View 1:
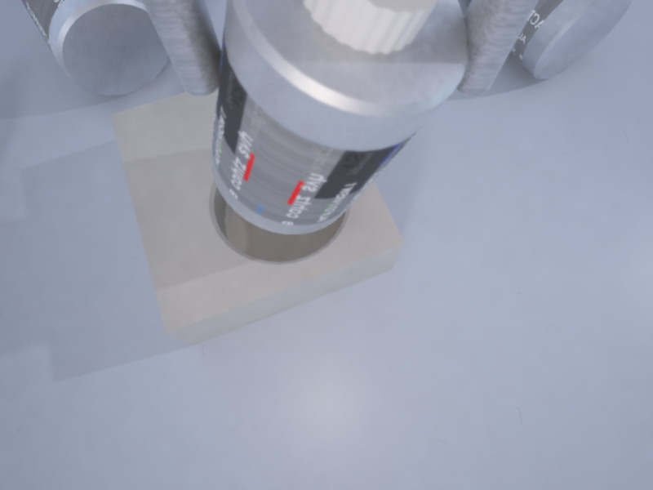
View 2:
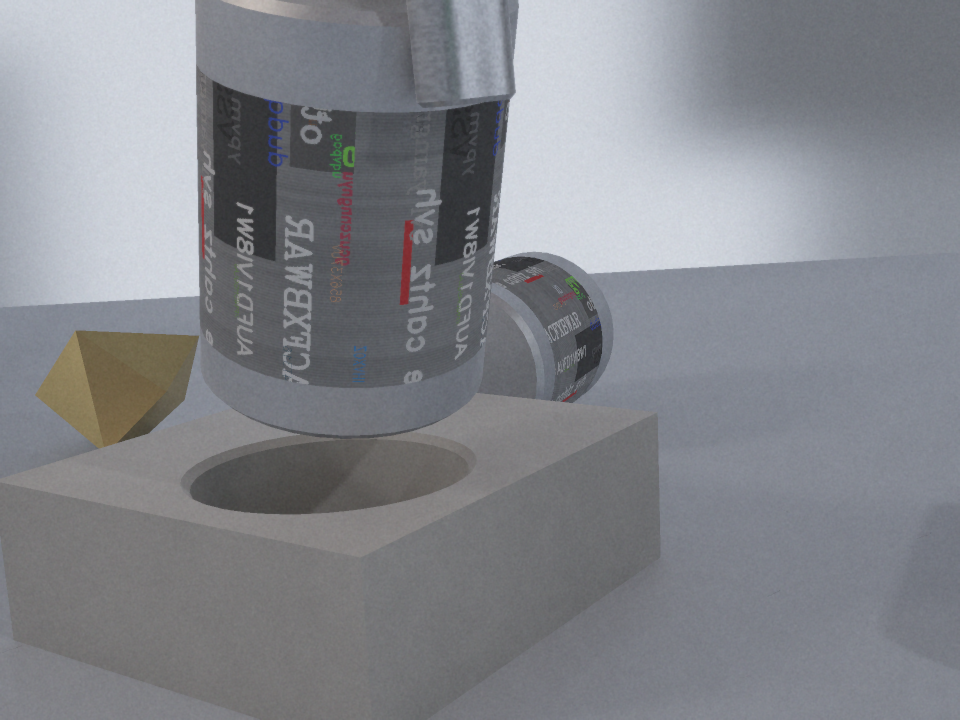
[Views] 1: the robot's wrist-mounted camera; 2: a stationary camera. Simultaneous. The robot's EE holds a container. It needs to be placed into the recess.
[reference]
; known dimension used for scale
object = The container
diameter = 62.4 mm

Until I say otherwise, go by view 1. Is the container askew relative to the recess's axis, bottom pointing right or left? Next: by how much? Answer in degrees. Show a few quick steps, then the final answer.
Bottom at x=286, y=166
50 mm back along its center line: x=319, y=93
If it were straight, that would be at x=272, y=83
The difference has a component of 44.6 px right
At about 3.15 px/mm, that's 44.6 / 3.15 = 14.2 mm
Its top leans asin(14.2 / 50) = 16° that way, so its bottom points left
Answer: left, 16°
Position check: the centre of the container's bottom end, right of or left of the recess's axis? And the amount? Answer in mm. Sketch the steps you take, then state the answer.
Bottom at x=286, y=166, recess at x=280, y=196
Gap along the axis ≈ 22.8 mm
Pushed straight in, it lands at x=290, y=192
Its miss has a component of 11.0 px right
Scale that way ≈ 2.11 px/mm
Offset = 11.0 / 2.11 = 5.2 mm
Answer: right, 5.2 mm
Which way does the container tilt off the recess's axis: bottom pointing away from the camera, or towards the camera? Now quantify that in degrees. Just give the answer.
away, 6°
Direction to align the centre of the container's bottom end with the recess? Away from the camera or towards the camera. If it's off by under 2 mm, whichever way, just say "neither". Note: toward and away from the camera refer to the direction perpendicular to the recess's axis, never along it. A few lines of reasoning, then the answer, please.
View 1: bottom at x=286, y=166, recess at x=280, y=196
View 2: bottom at x=343, y=371, recess at x=330, y=467
Let g be the gap along the axis, d the offset away from view 1's camera, and s the offset to the right in view 1
s ≈ 5.2 mm
In view 1 it looks 11.9 mm out along the axis: 0.47 g + 0.88 d - 0.02 s = 11.9
In view 2 it looks 21.1 mm out along the axis: 0.96 g + 0.17 d - 0.21 s = 21.1
Solving: g = 22.9 mm, d = 1.4 mm
Answer: neither
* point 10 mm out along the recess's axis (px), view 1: x=278, y=186
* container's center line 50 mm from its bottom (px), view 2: x=352, y=157
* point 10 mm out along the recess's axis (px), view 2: x=327, y=425
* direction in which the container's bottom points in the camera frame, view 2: [-0.09, 0.89, 0.45]
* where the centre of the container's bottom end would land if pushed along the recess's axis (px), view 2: x=350, y=469
